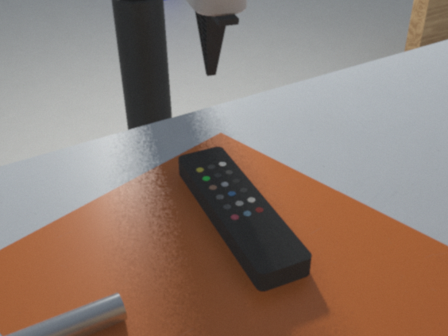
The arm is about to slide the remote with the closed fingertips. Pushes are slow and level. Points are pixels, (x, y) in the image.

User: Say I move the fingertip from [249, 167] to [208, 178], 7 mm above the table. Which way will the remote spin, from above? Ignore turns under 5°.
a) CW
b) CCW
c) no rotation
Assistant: b
